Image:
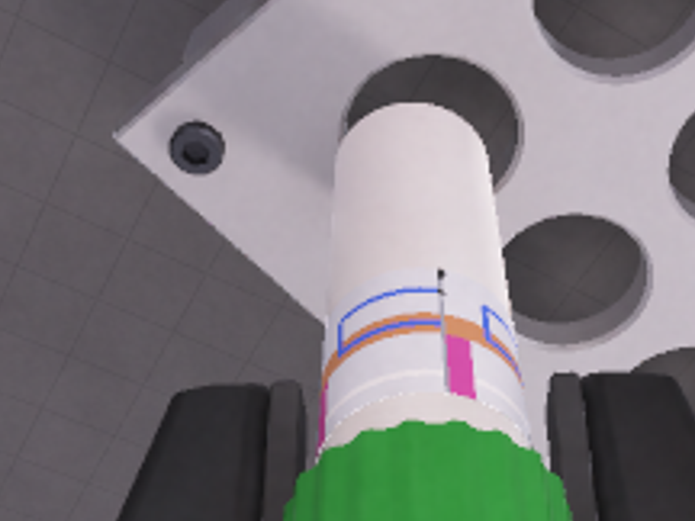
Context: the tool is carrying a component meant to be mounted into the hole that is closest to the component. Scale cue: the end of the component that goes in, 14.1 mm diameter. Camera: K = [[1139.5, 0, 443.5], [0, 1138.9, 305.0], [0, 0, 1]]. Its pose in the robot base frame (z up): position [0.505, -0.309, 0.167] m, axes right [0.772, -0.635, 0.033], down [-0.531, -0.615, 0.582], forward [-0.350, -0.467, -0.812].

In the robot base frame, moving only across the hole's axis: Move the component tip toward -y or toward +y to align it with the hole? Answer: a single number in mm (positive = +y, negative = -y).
+0.8

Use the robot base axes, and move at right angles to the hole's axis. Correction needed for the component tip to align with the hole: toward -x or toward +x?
+x

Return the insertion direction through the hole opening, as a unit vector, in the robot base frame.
[0.00, 0.00, -1.00]

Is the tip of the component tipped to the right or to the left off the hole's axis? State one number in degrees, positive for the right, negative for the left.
-1

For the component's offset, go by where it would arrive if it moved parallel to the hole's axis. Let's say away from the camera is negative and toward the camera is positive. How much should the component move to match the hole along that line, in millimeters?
+2.6 mm

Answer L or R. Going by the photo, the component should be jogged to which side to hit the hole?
R

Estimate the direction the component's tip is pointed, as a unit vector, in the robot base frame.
[0.01, 0.03, -1.00]

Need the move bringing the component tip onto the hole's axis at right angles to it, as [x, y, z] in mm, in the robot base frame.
[3.1, 0.8, 0.0]

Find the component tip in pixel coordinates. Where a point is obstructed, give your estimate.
(411, 166)

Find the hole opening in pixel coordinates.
(431, 139)

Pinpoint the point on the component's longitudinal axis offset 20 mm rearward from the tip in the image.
(417, 294)

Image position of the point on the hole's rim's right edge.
(518, 136)

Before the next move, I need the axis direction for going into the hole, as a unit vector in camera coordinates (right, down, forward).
[-0.03, -0.58, 0.81]

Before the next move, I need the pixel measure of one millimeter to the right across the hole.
10.9

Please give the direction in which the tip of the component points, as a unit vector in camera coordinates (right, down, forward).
[-0.04, -0.60, 0.80]

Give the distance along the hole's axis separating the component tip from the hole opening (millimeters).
0.3

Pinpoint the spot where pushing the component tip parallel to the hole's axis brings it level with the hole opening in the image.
(411, 164)
